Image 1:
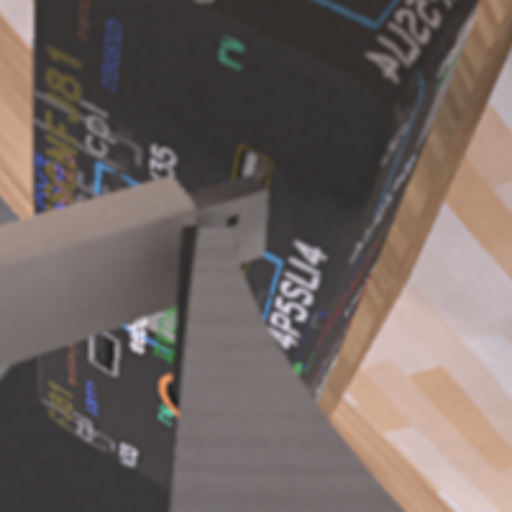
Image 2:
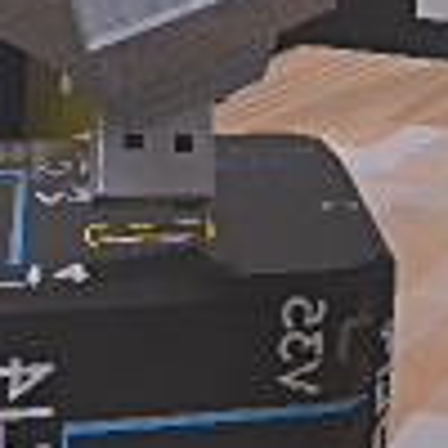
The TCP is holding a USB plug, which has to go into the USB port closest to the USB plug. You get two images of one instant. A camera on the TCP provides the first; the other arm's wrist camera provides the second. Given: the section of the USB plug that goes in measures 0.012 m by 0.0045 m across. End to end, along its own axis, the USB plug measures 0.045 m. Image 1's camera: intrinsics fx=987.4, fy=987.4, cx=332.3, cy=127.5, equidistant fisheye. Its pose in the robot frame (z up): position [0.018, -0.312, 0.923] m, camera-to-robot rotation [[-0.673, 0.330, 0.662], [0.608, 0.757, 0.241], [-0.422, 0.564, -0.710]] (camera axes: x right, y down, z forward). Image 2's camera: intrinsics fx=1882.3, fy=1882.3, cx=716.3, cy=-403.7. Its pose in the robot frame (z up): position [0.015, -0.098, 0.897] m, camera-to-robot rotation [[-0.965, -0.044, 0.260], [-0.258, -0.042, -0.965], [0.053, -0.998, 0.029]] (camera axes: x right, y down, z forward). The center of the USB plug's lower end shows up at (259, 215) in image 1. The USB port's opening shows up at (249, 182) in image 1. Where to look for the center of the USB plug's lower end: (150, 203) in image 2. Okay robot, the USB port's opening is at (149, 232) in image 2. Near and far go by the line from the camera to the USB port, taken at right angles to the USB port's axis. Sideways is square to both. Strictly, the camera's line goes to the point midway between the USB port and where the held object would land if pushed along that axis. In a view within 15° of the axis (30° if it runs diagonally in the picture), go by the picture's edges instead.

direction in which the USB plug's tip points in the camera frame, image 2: [0.13, 0.84, -0.53]

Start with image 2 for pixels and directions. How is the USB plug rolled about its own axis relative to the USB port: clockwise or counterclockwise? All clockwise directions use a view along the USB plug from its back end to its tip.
counterclockwise
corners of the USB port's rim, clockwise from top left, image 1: (241, 145), (271, 161), (257, 217), (229, 202)
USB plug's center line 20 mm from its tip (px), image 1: (130, 256)
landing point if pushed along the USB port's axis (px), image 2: (147, 244)
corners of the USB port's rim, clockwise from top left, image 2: (88, 228), (207, 222), (210, 236), (89, 242)

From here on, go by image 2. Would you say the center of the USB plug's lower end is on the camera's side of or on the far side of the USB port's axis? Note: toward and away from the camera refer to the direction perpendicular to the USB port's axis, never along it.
camera's side

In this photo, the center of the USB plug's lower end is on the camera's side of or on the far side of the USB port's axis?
camera's side
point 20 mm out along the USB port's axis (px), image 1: (177, 273)

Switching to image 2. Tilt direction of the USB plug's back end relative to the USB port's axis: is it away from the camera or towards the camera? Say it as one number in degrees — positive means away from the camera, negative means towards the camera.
32

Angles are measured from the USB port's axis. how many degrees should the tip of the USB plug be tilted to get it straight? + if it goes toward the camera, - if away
-32°
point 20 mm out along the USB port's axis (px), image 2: (160, 44)
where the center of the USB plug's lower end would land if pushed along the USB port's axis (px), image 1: (273, 196)
